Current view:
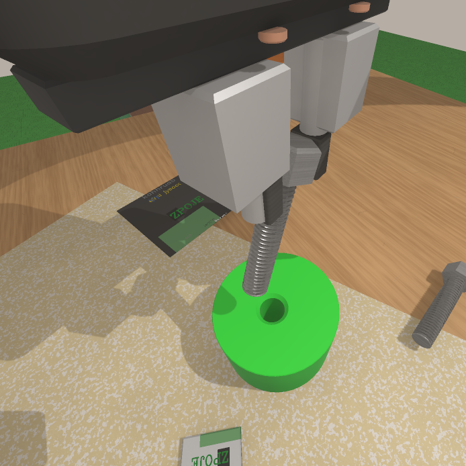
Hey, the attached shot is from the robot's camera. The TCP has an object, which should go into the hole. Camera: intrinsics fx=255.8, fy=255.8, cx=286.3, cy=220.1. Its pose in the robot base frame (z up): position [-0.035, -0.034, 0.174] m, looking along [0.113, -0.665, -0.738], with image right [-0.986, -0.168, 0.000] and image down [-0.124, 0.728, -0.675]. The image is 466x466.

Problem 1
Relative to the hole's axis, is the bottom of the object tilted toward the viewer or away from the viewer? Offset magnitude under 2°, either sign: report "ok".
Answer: Toward
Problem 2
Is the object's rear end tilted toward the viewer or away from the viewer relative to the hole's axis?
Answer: Away
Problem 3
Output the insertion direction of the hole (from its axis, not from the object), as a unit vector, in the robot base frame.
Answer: [0.00, 0.00, -1.00]
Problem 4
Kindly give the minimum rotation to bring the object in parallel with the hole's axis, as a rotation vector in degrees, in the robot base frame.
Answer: [-17, 11, 0]
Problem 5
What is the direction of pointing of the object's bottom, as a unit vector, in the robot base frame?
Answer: [0.19, 0.30, -0.94]
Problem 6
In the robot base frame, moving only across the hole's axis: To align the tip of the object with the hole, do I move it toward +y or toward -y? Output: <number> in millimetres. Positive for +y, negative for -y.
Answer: -2.6
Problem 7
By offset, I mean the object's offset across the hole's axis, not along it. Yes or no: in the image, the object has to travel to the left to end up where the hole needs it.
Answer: No
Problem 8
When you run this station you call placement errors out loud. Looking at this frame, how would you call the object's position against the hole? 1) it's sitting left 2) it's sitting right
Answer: 1
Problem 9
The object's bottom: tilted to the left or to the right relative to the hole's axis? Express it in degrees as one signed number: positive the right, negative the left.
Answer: -16
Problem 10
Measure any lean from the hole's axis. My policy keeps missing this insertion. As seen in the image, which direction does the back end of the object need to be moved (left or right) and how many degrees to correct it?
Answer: Left, 16 degrees
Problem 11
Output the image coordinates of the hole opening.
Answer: (272, 308)
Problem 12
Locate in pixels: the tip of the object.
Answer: (254, 287)
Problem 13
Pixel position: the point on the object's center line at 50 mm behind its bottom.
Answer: (278, 190)
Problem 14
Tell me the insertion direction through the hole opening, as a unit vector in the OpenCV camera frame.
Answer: [0.00, 0.67, 0.74]
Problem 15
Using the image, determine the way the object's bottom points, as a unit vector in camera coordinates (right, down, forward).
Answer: [-0.23, 0.83, 0.51]
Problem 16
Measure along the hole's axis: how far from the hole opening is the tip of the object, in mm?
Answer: 26.2 mm
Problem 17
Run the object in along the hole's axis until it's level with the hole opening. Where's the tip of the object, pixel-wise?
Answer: (259, 311)
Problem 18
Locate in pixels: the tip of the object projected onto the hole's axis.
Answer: (269, 284)
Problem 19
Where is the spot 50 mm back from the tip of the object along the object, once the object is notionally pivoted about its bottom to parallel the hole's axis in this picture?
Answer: (239, 209)
